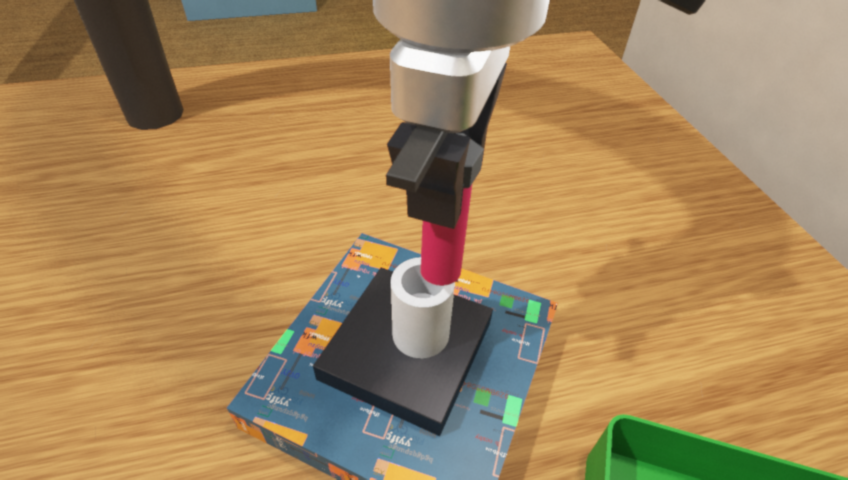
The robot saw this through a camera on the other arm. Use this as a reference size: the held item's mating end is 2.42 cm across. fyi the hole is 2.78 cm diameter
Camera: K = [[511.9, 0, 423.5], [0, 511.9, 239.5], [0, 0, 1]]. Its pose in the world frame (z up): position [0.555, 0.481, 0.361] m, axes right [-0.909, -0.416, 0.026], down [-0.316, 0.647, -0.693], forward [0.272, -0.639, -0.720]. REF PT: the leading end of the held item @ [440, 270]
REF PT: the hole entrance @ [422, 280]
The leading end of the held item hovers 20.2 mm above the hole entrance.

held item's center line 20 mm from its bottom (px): [442, 246]
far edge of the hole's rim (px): [424, 264]
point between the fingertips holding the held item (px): [446, 189]
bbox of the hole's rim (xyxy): [400, 264, 444, 298]
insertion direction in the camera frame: [-0.03, 0.69, 0.72]
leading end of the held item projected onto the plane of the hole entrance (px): [439, 291]

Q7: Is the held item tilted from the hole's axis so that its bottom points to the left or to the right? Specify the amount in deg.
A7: 0°

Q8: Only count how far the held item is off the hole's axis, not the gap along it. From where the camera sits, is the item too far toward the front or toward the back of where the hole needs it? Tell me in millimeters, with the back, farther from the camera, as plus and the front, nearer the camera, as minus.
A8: -7.6 mm

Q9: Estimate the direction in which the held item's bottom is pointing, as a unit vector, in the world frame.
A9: [0.00, 0.03, -1.00]

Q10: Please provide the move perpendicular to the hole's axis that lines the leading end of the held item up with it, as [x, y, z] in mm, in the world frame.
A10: [12.5, -3.3, 0.0]
